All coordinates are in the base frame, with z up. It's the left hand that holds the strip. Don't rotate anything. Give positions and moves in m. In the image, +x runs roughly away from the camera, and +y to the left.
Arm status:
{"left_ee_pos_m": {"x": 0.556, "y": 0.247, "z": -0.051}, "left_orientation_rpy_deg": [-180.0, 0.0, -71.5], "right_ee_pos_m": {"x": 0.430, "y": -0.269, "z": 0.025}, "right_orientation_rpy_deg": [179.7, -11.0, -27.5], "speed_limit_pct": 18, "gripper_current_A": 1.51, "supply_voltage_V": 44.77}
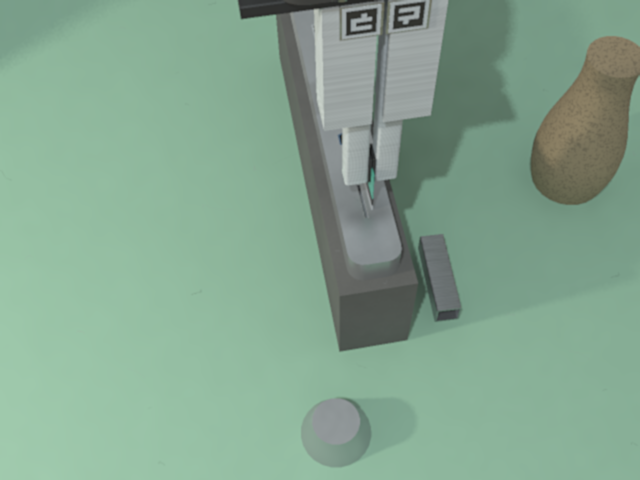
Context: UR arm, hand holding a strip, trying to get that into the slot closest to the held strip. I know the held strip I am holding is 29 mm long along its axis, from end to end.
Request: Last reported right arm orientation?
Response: [179.7, -11.0, -27.5]
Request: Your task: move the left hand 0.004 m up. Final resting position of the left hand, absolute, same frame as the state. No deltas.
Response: {"x": 0.556, "y": 0.247, "z": -0.047}
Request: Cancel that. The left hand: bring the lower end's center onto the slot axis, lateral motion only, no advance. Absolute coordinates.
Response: {"x": 0.552, "y": 0.249, "z": -0.051}
